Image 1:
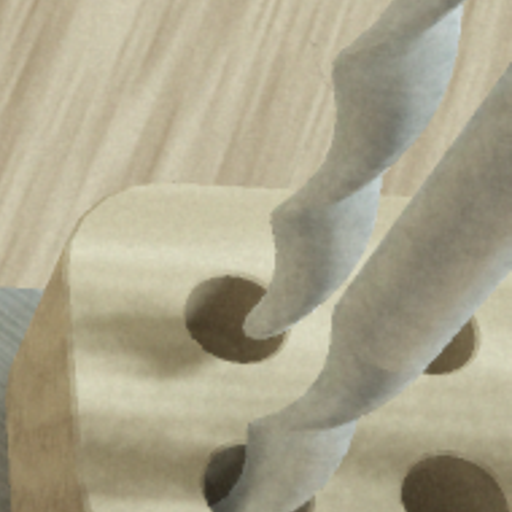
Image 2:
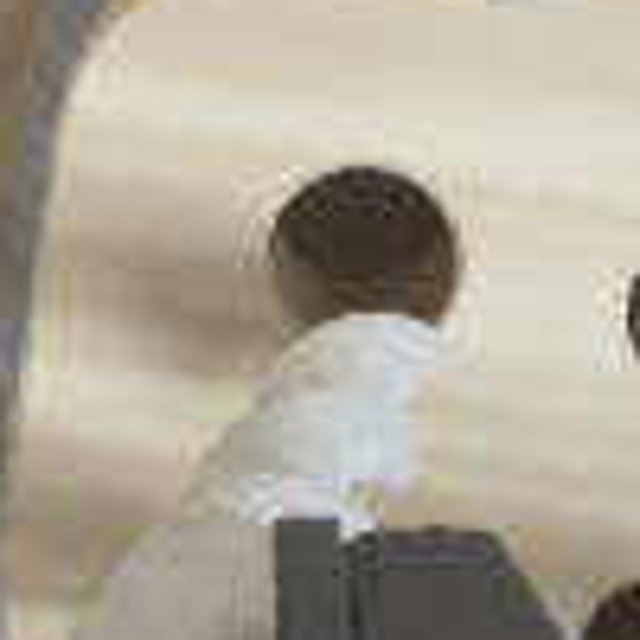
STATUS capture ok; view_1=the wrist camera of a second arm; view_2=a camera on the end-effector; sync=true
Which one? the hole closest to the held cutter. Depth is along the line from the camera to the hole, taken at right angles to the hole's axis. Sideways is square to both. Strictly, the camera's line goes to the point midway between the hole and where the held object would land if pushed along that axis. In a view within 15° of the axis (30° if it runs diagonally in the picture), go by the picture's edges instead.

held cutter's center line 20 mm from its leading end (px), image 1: x=340, y=180
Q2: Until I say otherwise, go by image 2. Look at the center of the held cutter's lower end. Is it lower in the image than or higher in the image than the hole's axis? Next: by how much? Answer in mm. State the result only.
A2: 4.1 mm lower
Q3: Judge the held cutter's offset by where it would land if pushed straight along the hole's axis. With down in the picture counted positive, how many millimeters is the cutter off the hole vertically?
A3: 4.1 mm
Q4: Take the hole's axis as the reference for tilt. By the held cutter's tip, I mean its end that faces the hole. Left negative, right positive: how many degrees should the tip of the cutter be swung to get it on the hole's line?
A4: -6.3°
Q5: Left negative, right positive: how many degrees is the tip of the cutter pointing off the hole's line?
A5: 6.3°
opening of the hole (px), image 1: x=236, y=316
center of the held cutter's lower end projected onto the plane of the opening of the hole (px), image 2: x=368, y=346
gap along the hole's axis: 7.8 mm
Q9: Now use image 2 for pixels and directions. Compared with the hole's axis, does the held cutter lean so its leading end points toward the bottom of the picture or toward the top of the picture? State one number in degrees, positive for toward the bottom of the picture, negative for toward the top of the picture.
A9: 0.6
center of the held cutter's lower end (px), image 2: x=369, y=375
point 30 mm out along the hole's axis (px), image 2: x=365, y=374
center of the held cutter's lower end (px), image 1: x=280, y=311
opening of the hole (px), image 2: x=362, y=262
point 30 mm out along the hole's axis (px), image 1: x=361, y=120
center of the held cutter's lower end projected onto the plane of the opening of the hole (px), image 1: x=250, y=355
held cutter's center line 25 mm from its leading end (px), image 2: x=307, y=475
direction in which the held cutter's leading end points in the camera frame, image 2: [0.21, -0.02, 0.98]
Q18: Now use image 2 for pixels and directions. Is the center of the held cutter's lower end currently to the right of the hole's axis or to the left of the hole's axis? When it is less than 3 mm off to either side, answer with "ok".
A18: ok
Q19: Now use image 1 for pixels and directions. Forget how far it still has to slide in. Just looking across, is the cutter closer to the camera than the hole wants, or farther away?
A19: closer
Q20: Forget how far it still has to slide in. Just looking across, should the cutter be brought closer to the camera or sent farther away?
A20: farther away
